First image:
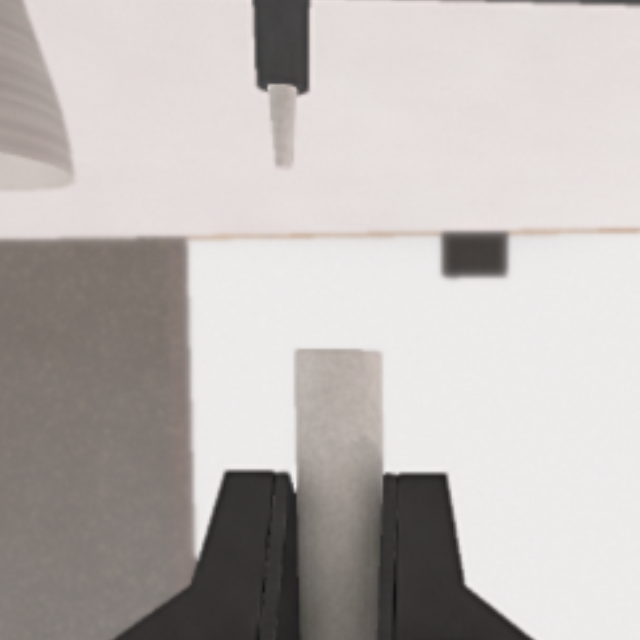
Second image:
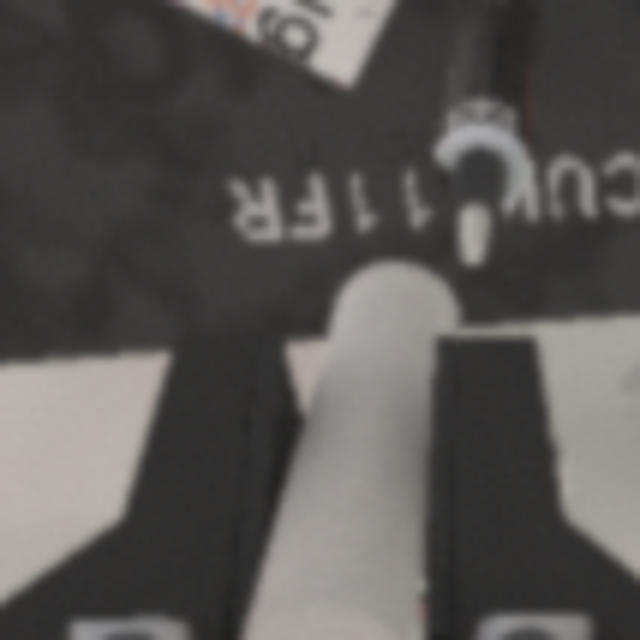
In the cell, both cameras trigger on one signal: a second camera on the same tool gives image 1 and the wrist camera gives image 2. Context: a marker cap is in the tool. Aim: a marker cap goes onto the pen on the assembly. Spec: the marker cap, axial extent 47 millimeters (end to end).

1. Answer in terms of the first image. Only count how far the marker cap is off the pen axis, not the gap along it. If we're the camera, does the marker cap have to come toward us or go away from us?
toward us
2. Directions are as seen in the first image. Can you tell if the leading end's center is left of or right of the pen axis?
right
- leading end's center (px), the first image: (338,350)
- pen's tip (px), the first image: (283,168)
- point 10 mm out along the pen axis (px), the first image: (285,263)
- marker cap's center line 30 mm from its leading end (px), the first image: (343,609)
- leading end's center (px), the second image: (398,315)
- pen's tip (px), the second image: (472,254)
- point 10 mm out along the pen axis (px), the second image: (467,300)
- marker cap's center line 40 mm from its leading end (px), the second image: (339,603)
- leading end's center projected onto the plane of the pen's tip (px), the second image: (415,223)
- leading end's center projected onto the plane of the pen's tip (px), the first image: (336,176)
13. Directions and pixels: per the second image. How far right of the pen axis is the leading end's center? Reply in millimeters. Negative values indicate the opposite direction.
-5.6
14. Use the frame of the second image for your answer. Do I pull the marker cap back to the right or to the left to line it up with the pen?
right
